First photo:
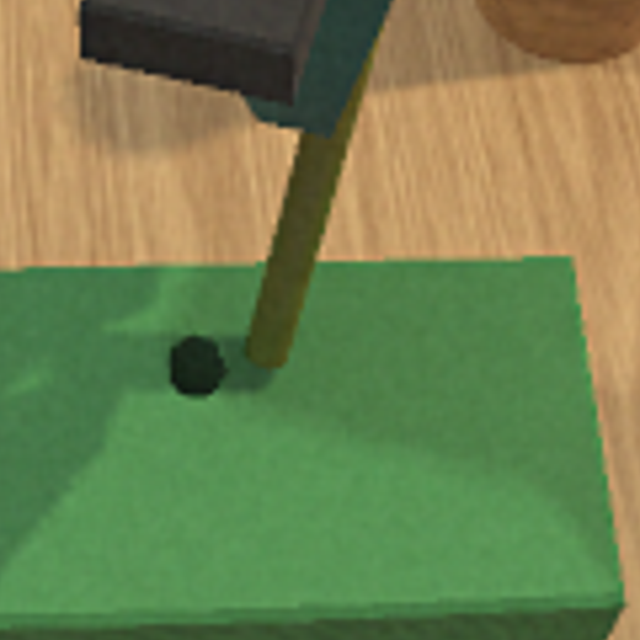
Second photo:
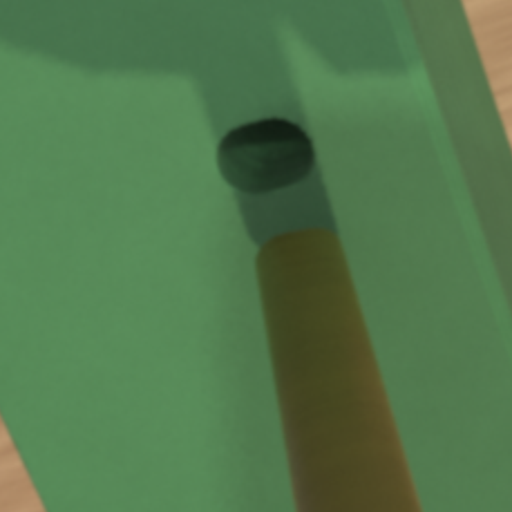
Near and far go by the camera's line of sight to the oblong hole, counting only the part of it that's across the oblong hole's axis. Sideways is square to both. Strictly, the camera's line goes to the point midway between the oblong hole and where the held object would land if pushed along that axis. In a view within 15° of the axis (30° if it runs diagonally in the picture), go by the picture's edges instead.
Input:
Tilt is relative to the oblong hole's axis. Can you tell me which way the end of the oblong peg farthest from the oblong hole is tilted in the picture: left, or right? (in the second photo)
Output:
Right
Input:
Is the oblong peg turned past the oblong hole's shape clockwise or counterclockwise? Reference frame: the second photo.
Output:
clockwise
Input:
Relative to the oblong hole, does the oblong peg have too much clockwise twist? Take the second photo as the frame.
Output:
Yes.
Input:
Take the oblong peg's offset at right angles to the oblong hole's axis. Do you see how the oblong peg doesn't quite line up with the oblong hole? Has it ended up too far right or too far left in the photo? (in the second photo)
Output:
It's ended up too far right.
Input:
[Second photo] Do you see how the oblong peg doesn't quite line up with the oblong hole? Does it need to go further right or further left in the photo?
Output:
It needs to go further left.
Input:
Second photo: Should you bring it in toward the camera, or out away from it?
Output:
In toward the camera
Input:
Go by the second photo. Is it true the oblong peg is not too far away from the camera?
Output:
No
